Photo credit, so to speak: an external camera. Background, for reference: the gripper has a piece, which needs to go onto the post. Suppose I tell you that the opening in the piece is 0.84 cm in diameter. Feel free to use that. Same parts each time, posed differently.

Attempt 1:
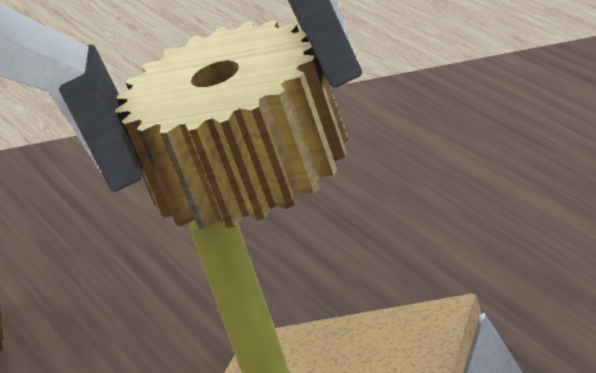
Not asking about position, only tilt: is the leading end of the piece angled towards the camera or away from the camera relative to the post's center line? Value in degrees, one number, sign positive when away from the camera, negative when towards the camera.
12.1

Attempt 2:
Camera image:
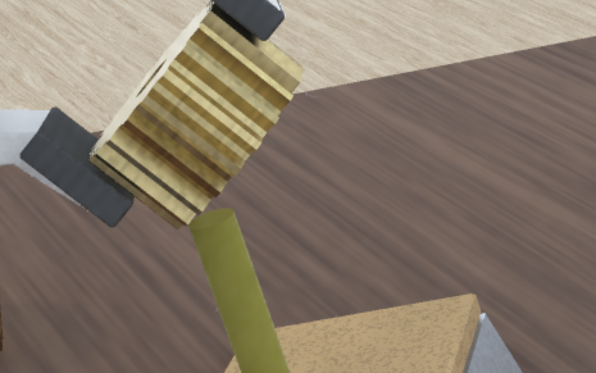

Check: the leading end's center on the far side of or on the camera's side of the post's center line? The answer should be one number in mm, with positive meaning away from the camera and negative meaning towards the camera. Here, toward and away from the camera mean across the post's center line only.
-2

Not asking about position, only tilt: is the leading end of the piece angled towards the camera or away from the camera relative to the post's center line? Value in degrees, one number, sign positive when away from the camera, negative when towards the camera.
-7.2

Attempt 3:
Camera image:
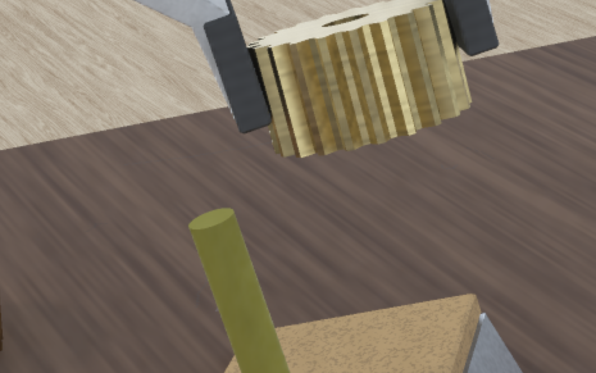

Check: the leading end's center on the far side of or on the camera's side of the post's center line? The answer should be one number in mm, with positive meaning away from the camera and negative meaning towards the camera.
1

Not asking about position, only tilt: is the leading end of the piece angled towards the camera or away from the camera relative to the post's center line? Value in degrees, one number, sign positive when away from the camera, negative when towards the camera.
-6.5

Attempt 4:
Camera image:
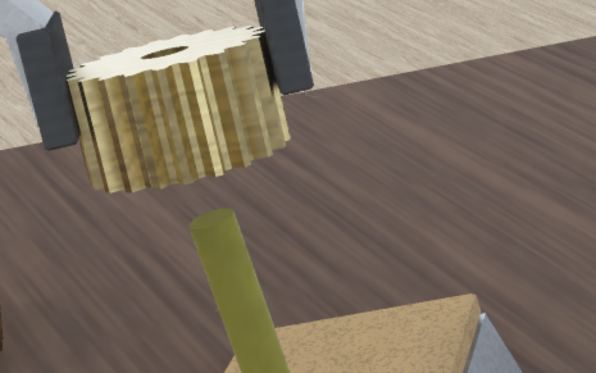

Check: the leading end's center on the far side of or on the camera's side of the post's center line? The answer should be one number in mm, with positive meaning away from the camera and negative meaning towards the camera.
0

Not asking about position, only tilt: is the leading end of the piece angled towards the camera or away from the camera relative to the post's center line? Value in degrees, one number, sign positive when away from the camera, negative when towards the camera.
-3.6
